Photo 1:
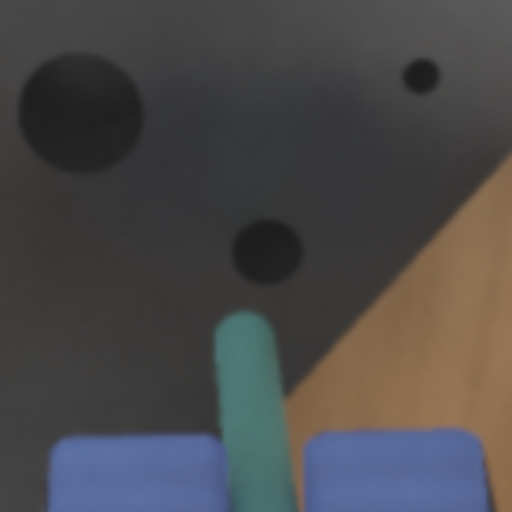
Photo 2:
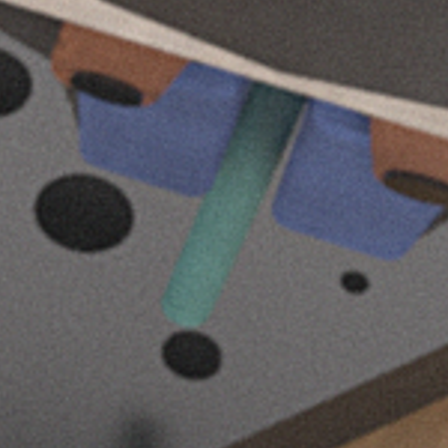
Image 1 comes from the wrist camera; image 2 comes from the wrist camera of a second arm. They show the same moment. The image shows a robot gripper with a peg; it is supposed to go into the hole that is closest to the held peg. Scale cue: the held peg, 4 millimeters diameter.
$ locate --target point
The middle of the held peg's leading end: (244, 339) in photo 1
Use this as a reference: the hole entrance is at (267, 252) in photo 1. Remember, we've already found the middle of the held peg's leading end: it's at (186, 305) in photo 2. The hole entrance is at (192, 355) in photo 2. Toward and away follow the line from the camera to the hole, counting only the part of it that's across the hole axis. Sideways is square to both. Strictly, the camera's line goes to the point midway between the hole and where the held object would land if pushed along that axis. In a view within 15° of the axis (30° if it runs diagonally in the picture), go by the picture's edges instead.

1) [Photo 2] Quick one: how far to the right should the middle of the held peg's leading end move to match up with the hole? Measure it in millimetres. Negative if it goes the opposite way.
1.7
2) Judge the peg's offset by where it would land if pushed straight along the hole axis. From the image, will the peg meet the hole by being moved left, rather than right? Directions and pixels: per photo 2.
No
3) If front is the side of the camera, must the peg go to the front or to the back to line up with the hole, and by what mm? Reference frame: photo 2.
To the back, 2.4 mm.
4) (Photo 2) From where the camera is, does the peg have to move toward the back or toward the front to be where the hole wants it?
back
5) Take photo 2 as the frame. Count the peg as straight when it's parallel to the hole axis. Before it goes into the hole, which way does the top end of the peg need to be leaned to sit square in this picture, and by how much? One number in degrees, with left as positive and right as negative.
2.8°
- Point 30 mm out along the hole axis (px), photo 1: (273, 458)
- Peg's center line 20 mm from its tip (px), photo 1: (261, 487)
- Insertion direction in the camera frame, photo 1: [0.02, -0.49, 0.87]
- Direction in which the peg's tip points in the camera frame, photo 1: [-0.02, -0.49, 0.87]
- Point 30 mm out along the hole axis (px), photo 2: (276, 120)
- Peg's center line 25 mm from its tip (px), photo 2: (274, 102)
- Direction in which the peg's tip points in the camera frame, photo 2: [-0.06, 0.52, 0.85]
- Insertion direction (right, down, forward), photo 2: [-0.02, 0.54, 0.84]
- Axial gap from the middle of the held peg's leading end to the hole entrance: 9.2 mm
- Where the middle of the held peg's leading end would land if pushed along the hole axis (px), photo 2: (164, 370)
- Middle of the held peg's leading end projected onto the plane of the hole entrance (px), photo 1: (244, 283)
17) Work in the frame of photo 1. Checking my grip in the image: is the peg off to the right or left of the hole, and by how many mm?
Left, 1.7 mm
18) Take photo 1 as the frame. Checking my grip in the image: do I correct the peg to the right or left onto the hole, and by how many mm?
Right, 1.7 mm
